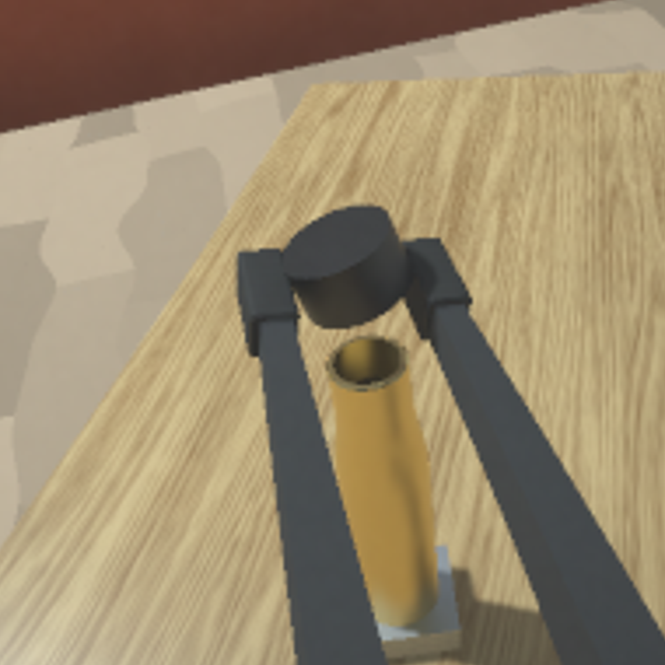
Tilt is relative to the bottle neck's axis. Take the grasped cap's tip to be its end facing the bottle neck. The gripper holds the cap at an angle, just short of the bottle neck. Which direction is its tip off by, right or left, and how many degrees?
Right, 14 degrees

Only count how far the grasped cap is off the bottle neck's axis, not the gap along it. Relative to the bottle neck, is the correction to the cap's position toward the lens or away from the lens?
Away from the lens

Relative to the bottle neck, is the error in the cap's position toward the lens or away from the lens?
Toward the lens
